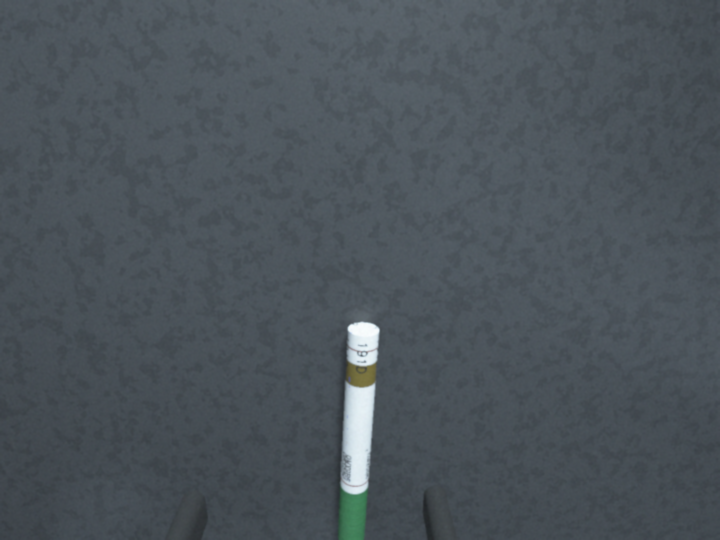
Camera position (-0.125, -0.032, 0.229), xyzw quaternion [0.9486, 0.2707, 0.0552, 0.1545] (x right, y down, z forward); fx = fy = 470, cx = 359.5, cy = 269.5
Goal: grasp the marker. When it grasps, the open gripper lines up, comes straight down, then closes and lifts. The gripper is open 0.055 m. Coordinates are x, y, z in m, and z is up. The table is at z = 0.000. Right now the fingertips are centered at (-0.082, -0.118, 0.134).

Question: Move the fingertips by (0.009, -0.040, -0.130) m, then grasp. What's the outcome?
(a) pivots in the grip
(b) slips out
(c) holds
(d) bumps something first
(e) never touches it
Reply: d

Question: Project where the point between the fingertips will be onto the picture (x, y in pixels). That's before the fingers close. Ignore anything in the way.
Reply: (307, 370)

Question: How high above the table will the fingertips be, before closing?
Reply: 0.004 m
